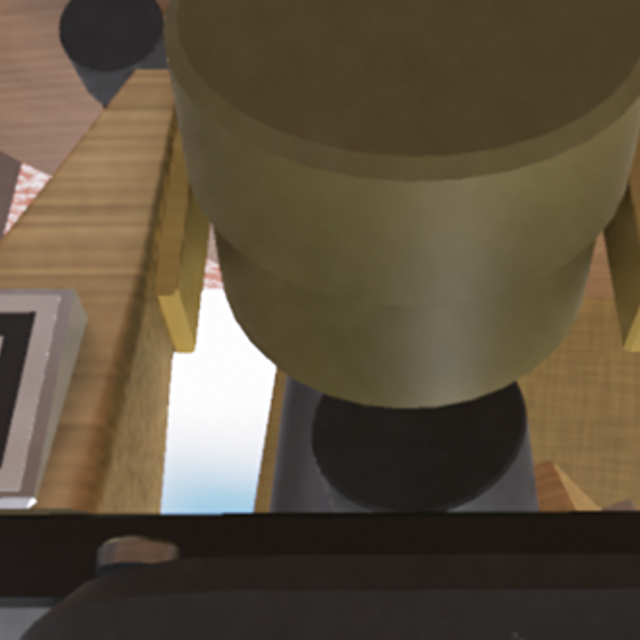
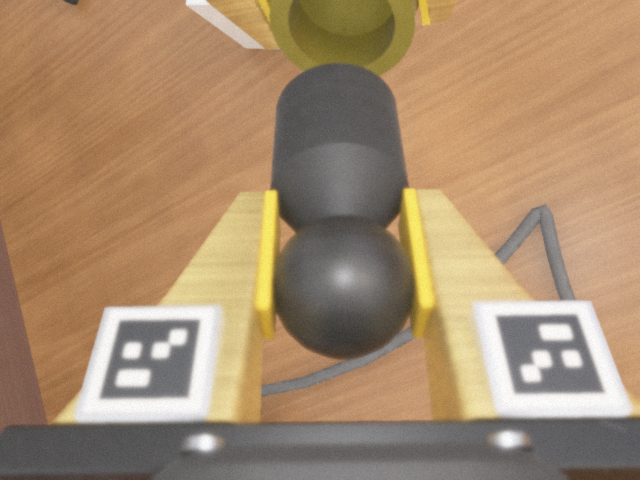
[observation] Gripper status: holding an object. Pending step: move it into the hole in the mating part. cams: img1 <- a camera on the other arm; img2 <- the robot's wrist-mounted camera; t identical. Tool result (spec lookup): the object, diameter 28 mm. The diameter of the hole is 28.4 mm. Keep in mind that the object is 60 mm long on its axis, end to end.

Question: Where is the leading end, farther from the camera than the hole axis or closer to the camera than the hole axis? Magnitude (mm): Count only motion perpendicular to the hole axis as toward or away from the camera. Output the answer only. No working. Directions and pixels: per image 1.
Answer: 0.5 mm farther

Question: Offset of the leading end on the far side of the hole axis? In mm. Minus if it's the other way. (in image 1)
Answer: 0.5

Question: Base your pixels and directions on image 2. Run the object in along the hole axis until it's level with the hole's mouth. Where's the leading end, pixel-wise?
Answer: (350, 25)

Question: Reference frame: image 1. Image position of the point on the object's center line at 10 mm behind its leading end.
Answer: (427, 463)

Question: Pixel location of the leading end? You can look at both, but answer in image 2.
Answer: (336, 115)

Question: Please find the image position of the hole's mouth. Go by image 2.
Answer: (341, 26)

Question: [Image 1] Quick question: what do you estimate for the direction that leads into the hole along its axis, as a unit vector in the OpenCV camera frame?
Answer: [0.00, -0.72, -0.69]

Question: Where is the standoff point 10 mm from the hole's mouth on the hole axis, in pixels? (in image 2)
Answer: (336, 51)

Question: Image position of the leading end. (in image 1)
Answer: (416, 417)

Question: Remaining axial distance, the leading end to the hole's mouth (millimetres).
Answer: 32.2 mm

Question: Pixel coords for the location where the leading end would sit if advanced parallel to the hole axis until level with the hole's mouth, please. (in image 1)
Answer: (425, 250)

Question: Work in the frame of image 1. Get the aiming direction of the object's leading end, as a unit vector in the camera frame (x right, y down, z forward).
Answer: [-0.17, -0.77, -0.62]

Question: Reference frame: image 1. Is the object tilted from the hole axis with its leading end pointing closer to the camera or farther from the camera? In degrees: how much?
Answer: 4.3° farther

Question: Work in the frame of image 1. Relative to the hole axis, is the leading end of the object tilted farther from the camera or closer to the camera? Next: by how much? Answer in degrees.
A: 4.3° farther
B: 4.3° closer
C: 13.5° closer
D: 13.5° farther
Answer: A

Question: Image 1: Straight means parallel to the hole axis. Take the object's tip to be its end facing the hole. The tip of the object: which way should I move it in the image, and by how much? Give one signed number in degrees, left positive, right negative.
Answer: -10.1°

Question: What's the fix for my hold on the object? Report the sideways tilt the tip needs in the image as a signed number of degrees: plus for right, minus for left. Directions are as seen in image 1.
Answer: 10.1°

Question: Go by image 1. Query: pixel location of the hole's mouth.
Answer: (402, 252)

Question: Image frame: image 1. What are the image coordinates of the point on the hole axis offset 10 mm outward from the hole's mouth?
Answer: (400, 311)
